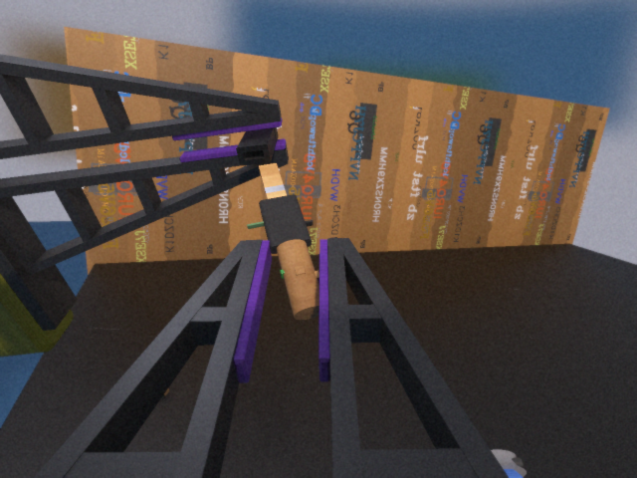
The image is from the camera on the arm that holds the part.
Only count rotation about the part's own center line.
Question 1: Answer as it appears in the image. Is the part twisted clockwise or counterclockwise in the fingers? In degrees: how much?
2° clockwise

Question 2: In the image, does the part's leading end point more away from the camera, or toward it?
away

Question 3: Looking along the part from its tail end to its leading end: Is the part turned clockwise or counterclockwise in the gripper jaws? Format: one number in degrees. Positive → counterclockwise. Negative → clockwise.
-2
